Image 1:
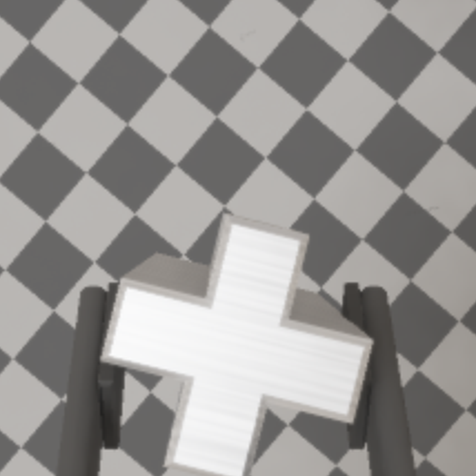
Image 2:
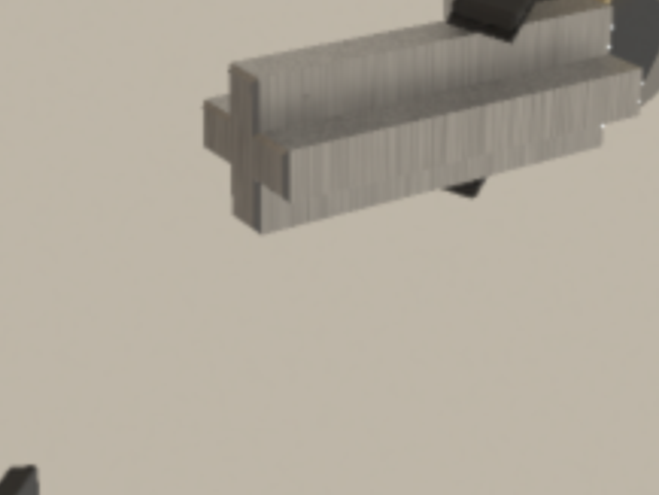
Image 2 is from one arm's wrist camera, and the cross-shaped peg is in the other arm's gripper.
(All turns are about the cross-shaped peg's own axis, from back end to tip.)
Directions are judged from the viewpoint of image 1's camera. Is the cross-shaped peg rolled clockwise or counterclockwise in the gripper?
Clockwise
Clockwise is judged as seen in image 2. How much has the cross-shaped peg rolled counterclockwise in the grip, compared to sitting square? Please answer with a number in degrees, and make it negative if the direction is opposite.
14
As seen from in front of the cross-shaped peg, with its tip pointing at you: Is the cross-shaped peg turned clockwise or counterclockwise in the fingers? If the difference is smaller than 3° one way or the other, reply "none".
Counterclockwise
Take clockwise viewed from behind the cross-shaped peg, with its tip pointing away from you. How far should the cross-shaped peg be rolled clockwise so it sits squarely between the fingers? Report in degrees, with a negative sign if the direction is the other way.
-14
